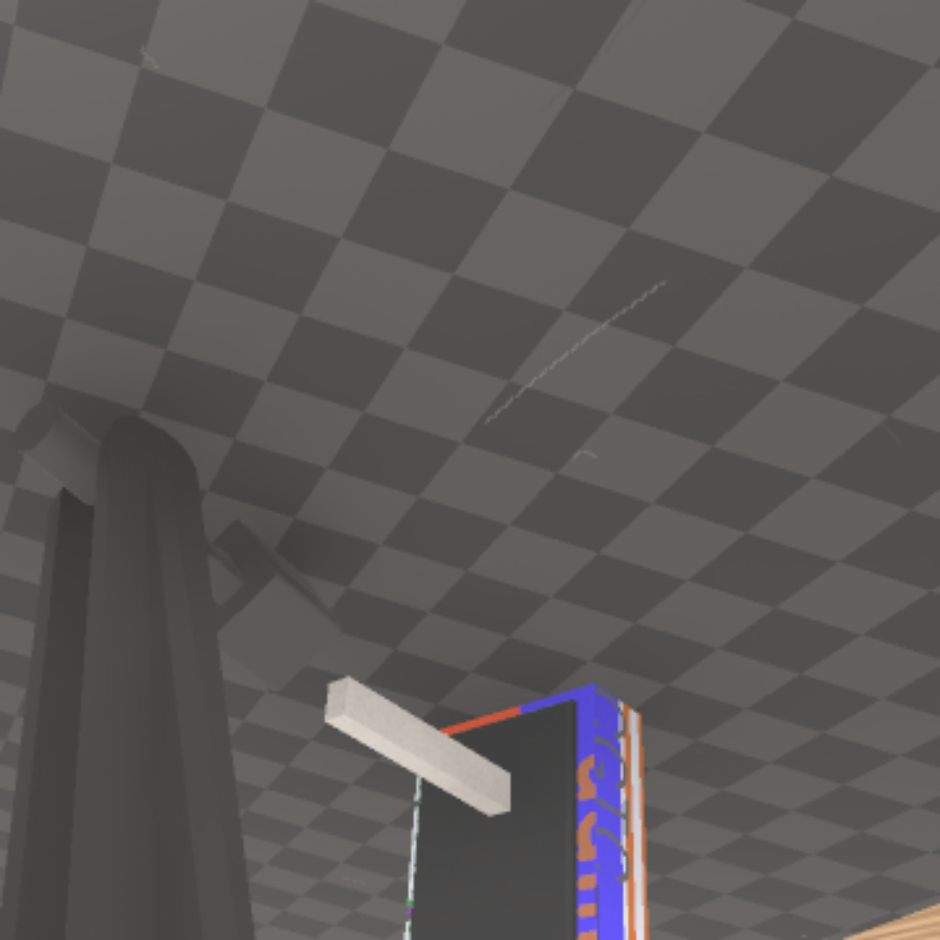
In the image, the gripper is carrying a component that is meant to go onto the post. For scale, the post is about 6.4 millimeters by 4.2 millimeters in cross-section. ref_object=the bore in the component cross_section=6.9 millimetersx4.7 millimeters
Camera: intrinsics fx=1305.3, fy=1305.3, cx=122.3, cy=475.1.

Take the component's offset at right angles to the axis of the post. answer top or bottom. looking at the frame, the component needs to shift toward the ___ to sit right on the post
bottom
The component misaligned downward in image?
No
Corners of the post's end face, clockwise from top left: (329, 683), (348, 676), (344, 714), (324, 720)
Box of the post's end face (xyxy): [324, 676, 348, 720]
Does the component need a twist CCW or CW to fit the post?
It needs a 38° twist CW.
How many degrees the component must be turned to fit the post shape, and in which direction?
38° clockwise
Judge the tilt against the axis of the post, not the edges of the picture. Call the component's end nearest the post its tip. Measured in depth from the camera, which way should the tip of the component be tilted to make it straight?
Toward the camera
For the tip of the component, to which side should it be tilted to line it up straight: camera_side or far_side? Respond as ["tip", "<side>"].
["tip", "camera_side"]
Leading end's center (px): (289, 632)
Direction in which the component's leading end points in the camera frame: [0.67, 0.55, 0.51]
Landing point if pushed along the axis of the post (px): (339, 662)
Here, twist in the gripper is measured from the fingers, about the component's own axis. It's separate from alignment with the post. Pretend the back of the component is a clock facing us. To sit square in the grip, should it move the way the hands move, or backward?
It should move the way the hands move, 16°.
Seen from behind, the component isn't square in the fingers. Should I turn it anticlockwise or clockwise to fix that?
clockwise
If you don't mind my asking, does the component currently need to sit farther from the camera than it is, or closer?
closer
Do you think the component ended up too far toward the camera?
No
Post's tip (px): (336, 698)
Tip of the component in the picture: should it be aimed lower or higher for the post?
higher
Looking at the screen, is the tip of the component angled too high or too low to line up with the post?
Too low
